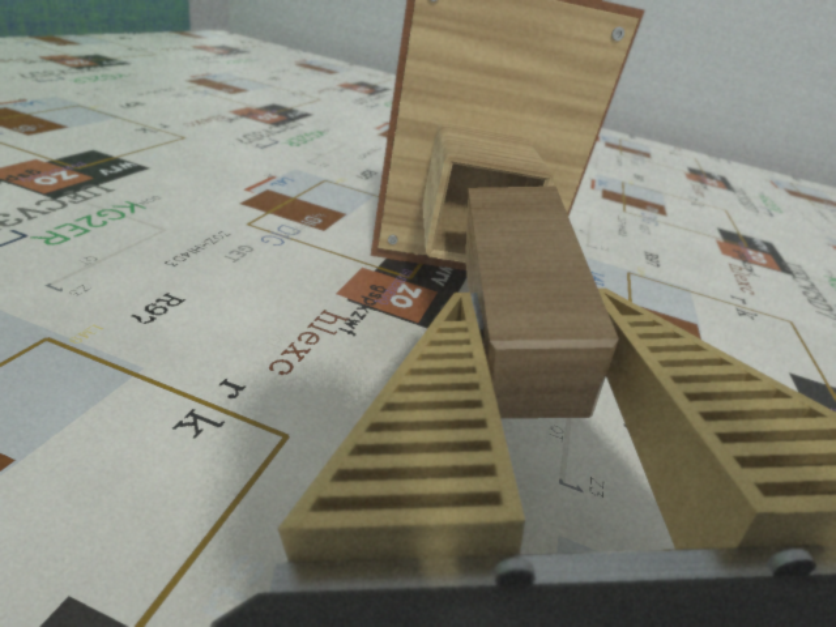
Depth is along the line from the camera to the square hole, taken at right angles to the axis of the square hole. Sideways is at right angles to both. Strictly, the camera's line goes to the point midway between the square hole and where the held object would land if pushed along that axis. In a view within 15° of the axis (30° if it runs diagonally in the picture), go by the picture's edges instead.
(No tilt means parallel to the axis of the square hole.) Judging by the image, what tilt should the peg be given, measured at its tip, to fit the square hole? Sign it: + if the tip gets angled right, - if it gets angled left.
-4°

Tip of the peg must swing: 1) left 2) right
1

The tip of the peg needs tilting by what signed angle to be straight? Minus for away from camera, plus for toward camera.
-7°

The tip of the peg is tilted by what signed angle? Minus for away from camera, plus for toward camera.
+7°

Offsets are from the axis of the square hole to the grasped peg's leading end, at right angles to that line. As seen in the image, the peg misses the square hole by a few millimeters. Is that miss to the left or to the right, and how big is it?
To the right, 5 mm

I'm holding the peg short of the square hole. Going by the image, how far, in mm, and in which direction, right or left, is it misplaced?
5 mm, right

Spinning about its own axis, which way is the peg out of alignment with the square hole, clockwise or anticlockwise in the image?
It's out anticlockwise.

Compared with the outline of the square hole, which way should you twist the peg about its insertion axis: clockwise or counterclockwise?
Twist it clockwise.
